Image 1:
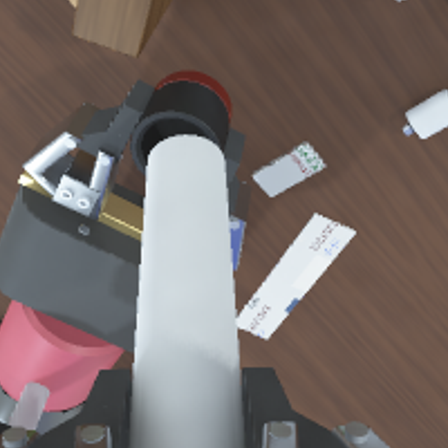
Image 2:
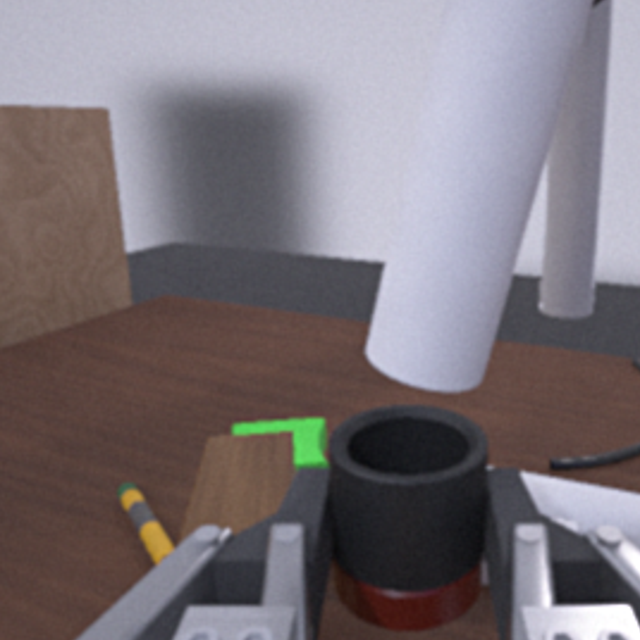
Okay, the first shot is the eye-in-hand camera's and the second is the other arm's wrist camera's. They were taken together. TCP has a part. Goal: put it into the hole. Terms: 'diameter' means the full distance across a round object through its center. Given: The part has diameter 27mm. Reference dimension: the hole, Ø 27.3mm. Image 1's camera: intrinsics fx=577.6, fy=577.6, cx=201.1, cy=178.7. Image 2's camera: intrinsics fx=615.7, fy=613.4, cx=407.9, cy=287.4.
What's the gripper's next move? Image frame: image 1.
Tilt the part's back end 12 degrees to the left and 6 degrees nearer to the camera, pivoting on its tip. Move the part 0.5 cm to the left and 0.7 cm further from the camera. Then guide it straight in.
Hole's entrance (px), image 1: (175, 153)
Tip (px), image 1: (186, 164)
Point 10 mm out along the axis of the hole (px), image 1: (170, 167)
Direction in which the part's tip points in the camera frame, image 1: [-0.02, -0.70, 0.72]
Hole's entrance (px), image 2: (408, 437)
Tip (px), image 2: (424, 361)
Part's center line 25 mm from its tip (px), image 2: (451, 258)
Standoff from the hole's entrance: 1.5 cm
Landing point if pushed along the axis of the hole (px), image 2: (424, 421)
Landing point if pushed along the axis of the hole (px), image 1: (193, 142)
